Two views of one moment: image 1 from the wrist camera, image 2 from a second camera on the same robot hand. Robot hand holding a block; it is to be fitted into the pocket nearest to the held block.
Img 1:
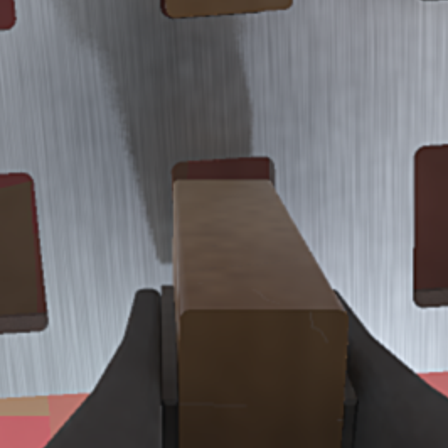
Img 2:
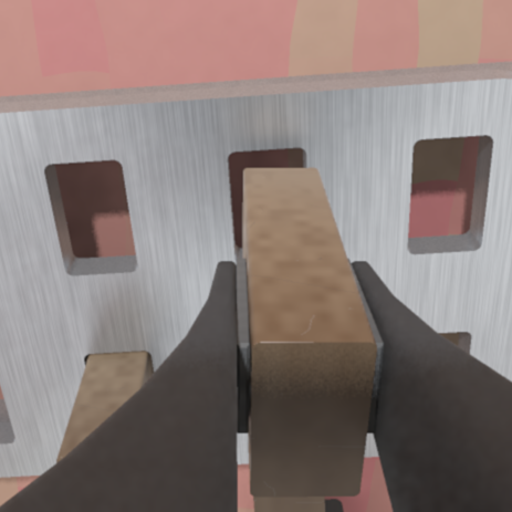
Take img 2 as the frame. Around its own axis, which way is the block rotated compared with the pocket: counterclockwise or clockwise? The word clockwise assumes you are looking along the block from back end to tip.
Clockwise
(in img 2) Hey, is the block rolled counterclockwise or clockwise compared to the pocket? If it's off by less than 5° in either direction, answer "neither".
neither
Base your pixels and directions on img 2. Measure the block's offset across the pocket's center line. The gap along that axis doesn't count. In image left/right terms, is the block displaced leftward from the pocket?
No
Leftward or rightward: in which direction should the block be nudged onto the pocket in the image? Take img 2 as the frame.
Leftward
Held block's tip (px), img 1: [221, 261]
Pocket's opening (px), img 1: [226, 241]
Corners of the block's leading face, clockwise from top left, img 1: [173, 179], [272, 179], [267, 340], [172, 340]
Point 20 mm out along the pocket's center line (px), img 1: [239, 293]
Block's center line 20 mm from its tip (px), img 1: [234, 323]
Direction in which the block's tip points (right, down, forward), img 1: [0.01, -0.25, 0.97]
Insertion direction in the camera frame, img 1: [0.01, -0.25, 0.97]
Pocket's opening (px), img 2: [269, 209]
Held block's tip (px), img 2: [279, 226]
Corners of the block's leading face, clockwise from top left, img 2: [243, 167], [319, 167], [312, 280], [242, 280]
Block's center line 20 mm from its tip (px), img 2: [289, 295]
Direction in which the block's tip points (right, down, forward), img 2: [-0.01, -0.43, 0.90]
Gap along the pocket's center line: 7 mm
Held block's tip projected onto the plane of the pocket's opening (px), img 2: [276, 206]
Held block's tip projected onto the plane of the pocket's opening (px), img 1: [217, 244]
